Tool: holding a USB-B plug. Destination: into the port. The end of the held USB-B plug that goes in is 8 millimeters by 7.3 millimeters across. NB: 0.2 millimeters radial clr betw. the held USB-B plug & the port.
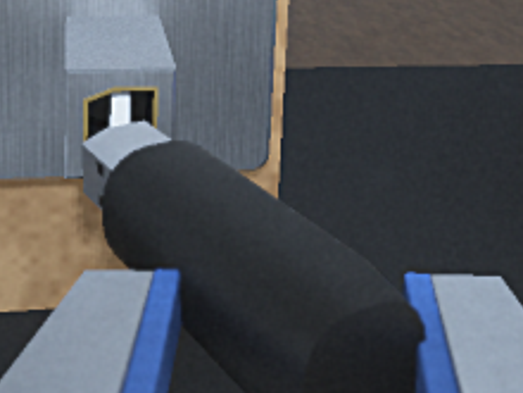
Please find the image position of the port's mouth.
(120, 124)
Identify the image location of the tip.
(113, 160)
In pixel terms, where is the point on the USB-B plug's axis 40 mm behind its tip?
(311, 329)
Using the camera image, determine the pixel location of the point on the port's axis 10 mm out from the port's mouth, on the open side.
(124, 157)
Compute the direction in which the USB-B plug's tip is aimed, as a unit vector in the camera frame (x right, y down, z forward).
[-0.52, -0.16, 0.84]
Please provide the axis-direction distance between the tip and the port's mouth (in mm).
10.0 mm
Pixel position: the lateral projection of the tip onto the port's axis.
(124, 157)
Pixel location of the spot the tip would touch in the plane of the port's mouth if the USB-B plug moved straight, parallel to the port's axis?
(110, 127)
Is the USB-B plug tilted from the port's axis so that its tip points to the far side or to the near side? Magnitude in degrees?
0 deg
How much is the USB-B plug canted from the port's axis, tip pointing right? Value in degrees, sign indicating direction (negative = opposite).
-19
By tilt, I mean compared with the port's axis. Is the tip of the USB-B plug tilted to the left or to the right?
The tip is tilted to the left.
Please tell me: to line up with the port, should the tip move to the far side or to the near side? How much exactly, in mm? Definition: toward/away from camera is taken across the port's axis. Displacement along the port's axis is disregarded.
near side, 0.2 mm
